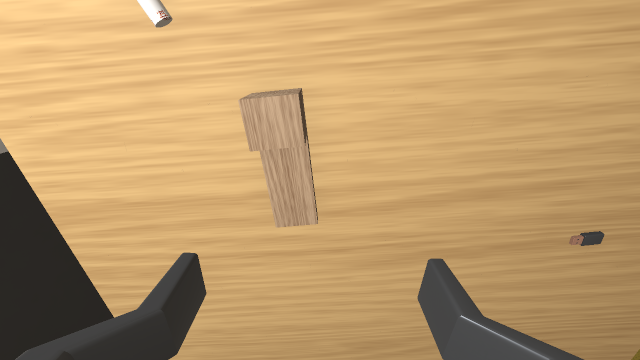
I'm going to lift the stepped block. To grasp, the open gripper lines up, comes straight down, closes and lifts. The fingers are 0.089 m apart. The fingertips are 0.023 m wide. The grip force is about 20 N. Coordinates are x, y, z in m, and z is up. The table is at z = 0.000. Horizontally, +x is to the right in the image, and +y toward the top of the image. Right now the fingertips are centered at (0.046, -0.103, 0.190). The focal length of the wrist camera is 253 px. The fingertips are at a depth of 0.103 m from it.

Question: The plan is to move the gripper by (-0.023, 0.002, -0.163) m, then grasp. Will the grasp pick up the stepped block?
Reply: Yes.

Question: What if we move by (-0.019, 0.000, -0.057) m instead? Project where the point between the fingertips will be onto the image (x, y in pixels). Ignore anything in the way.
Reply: (283, 204)

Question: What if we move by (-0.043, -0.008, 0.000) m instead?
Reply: (210, 292)

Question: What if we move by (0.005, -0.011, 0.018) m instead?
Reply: (326, 339)
